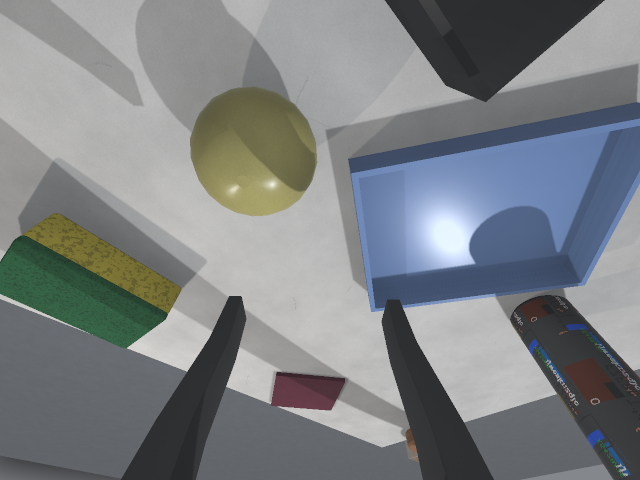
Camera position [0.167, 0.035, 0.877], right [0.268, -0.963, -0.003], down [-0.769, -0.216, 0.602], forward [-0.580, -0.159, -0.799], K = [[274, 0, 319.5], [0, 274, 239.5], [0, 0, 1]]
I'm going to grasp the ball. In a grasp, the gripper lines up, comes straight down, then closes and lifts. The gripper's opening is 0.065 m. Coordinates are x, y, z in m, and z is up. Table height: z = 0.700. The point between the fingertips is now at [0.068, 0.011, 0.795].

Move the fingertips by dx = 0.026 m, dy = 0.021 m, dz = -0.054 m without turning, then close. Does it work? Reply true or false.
false

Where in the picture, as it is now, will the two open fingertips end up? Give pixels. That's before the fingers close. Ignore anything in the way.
[233, 193] and [350, 196]

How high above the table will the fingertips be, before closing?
0.041 m
